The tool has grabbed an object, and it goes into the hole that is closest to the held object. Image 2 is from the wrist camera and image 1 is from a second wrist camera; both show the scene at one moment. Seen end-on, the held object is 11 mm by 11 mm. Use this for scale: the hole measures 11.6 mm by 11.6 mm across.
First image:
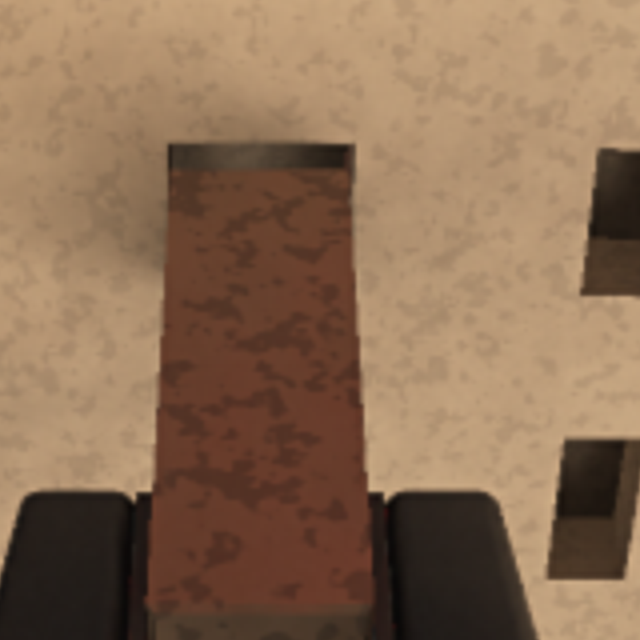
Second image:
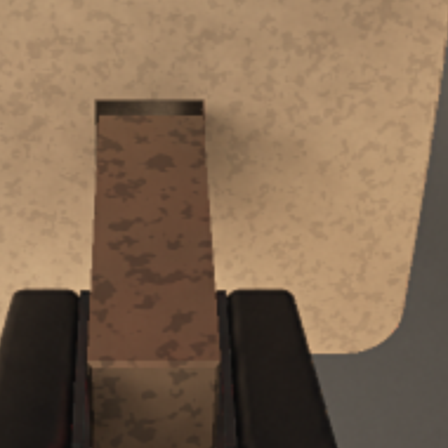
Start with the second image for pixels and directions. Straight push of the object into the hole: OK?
Yes. It's lined up and straight, so push it straight in.

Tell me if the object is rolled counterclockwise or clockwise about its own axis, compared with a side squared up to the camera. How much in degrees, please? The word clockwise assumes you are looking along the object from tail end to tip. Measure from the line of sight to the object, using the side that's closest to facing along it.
1 degree clockwise
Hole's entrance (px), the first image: [260, 220]
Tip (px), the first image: [259, 239]
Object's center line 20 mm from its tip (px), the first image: [259, 443]
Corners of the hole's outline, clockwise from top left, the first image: [167, 144], [353, 145], [347, 293], [171, 293]
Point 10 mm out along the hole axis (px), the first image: [260, 314]
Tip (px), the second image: [150, 156]
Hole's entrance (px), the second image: [150, 145]
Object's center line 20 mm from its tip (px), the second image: [152, 272]
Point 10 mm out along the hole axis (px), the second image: [150, 198]
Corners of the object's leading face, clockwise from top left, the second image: [98, 113], [202, 113], [200, 197], [101, 197]
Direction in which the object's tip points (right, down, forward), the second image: [0.00, -0.69, 0.72]
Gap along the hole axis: 2.1 mm
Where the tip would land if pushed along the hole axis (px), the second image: [150, 145]
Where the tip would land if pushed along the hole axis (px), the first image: [259, 220]
